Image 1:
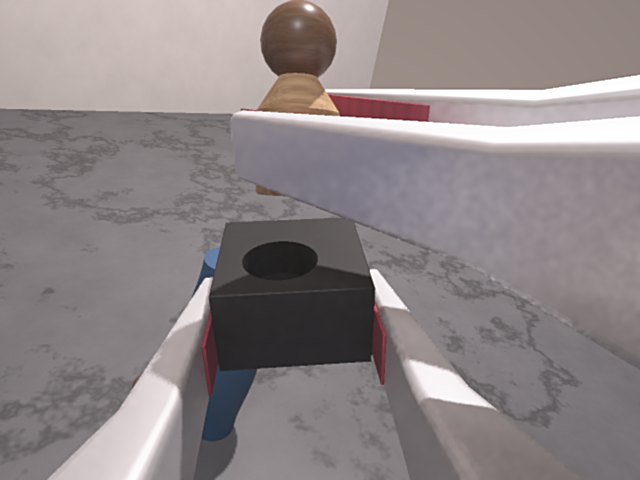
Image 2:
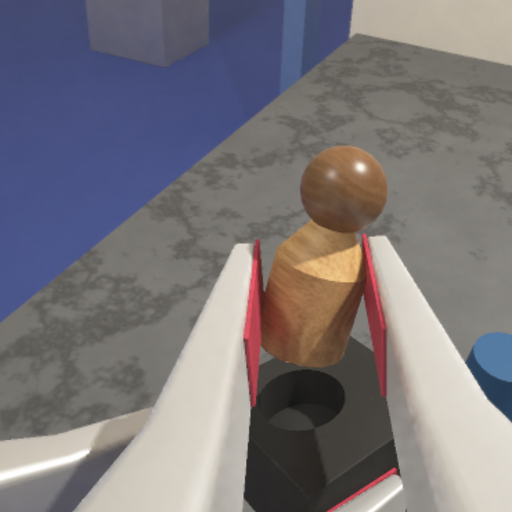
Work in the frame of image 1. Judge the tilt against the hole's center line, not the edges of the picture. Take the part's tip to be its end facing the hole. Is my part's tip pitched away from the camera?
No.
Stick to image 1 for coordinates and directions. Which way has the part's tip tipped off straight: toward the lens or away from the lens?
Toward the lens, by 20°.
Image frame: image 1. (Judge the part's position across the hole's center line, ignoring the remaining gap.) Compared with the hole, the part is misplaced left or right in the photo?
Right
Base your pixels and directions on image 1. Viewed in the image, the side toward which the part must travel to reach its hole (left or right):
Left
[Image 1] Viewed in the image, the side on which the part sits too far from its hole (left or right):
Right
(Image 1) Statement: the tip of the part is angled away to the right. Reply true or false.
false
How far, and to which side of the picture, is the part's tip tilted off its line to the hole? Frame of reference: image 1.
3° to the left
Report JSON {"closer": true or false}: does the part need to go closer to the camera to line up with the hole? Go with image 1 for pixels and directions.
{"closer": false}
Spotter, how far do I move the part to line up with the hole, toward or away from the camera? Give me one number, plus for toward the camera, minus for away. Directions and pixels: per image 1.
-3.0 mm
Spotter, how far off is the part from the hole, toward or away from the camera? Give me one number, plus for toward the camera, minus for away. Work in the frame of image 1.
+3.0 mm
